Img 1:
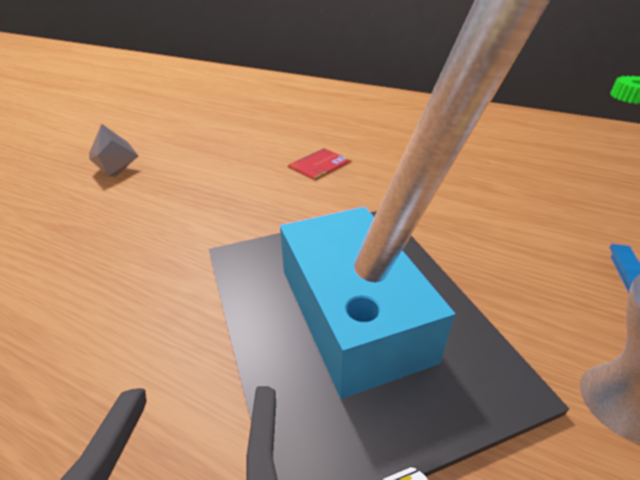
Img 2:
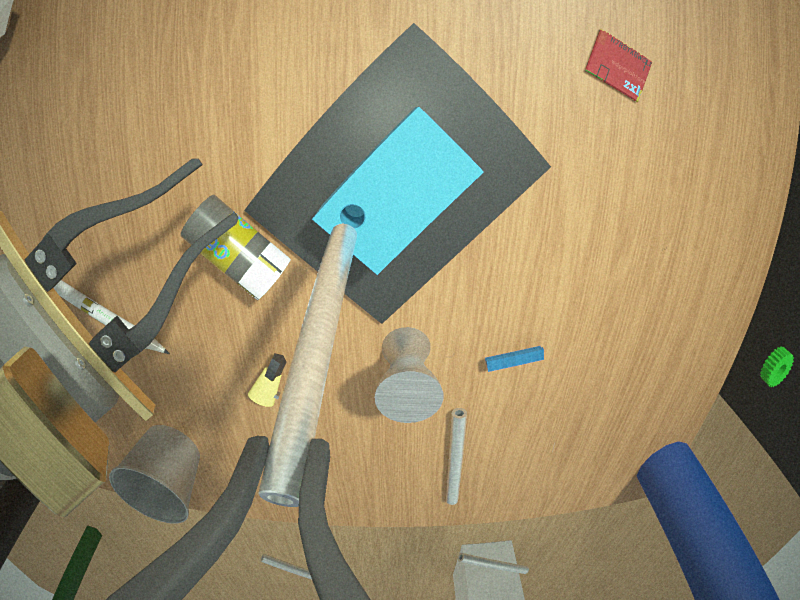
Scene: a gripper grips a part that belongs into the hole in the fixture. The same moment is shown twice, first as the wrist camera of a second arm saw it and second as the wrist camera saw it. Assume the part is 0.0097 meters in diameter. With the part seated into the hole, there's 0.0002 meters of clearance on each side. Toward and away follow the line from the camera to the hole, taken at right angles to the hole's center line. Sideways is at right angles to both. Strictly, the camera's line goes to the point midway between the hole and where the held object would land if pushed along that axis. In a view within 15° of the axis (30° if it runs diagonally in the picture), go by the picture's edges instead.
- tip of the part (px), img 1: [370, 267]
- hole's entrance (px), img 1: [362, 308]
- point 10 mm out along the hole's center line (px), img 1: [365, 284]
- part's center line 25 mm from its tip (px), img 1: [405, 202]
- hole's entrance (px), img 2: [352, 217]
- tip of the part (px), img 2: [344, 234]
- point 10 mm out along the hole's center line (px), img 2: [349, 224]
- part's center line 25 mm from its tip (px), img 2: [331, 279]
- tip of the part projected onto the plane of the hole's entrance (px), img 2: [348, 221]
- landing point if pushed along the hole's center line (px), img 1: [366, 313]
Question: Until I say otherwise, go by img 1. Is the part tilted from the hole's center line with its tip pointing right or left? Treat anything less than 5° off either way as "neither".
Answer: left
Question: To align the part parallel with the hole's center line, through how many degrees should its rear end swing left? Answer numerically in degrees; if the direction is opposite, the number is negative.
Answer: +14.4
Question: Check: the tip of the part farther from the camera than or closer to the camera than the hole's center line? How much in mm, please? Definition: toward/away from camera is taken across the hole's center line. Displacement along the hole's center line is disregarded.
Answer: 1.8 mm closer
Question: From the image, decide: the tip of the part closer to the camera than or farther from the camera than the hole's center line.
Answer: closer
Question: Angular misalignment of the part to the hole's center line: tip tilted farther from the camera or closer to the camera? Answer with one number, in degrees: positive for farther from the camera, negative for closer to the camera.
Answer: +8.6
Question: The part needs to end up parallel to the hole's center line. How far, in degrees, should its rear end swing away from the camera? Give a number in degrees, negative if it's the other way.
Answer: +8.6
